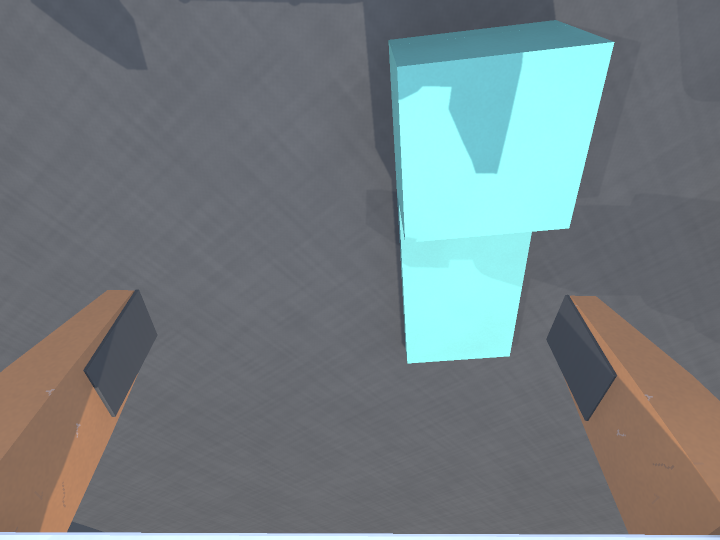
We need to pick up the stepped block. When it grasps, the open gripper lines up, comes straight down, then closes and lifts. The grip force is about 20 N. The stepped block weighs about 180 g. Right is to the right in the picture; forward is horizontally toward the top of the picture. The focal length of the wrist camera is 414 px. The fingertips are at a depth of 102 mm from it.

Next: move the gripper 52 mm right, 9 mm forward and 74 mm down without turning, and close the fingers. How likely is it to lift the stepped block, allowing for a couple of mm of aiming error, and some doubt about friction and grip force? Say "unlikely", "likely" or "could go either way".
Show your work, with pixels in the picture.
Open fingertips: (359, 156) and (626, 160)
Their height above the table: 16 mm
Way in: clear.
The fingers overlap it by 25 mm from their tips.
Width at the pads: 58 mm
Once gripped, the pads press on it head-on.
Weight: about 180 g
Center of mass: (471, 194), 16 mm horizontally from the middle of where it's gripped
The pads can hold that.
Answer: likely
